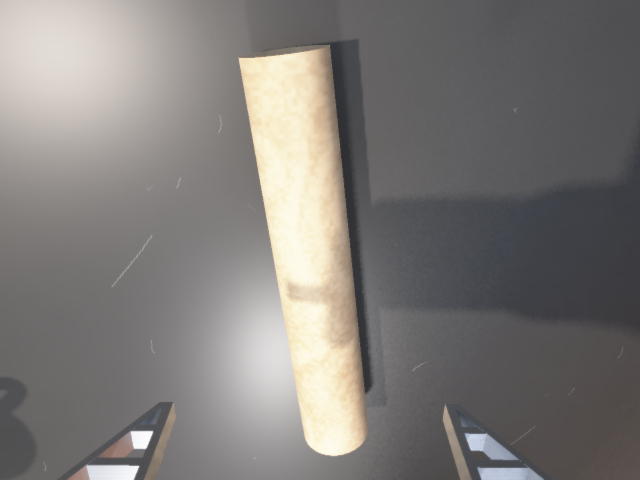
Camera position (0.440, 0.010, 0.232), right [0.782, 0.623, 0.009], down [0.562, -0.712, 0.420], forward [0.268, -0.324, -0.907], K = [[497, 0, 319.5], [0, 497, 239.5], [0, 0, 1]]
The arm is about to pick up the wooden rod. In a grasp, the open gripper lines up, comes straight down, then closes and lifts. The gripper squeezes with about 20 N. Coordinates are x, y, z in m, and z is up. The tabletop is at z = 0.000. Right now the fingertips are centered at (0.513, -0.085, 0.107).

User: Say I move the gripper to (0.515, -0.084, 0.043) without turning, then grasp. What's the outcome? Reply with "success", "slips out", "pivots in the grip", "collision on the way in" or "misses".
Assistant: misses
